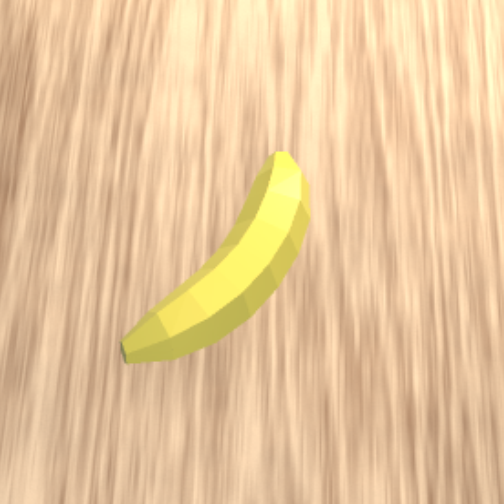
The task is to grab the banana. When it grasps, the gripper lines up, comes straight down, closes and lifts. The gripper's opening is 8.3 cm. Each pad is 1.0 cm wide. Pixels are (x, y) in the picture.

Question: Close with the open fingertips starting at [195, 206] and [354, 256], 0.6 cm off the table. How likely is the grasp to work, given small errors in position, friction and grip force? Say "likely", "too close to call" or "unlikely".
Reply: likely
